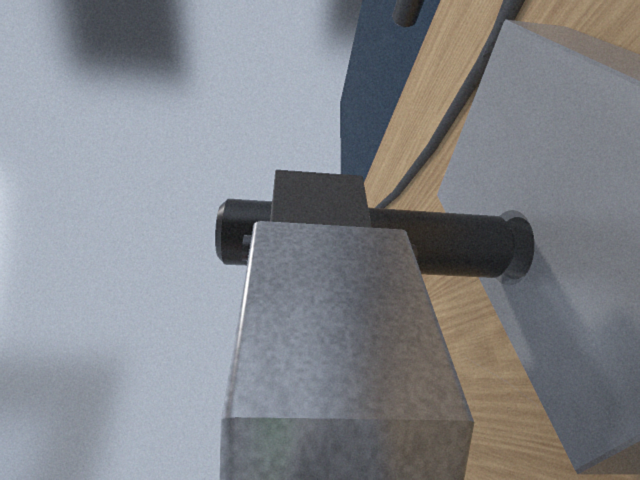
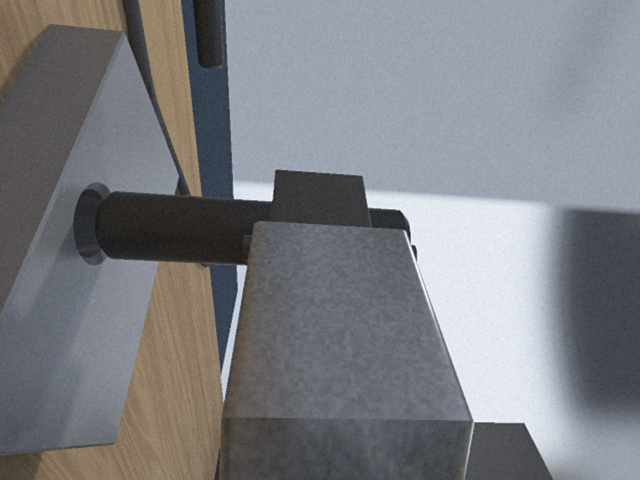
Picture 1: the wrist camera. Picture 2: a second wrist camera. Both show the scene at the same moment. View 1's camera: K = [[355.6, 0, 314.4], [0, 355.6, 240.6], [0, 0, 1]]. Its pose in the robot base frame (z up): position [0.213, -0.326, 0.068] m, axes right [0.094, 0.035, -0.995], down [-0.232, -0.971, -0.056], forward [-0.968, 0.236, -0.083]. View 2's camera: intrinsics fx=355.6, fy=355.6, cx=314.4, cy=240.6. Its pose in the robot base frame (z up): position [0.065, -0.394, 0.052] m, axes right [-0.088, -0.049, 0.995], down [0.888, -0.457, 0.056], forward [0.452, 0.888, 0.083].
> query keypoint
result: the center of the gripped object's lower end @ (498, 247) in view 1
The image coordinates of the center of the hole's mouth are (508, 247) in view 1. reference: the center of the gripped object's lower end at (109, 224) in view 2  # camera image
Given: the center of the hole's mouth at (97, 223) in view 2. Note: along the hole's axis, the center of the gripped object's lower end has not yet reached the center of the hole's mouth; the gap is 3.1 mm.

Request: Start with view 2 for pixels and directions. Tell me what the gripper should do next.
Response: It's lined up and straight, so guide it straight in.
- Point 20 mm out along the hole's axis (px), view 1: (446, 244)
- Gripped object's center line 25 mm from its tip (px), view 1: (420, 242)
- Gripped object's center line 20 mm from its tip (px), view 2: (182, 229)
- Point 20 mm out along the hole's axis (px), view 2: (171, 228)
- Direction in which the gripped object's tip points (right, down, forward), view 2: [-0.99, -0.06, -0.08]
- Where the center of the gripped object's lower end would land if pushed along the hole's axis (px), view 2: (97, 224)
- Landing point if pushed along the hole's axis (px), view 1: (508, 247)
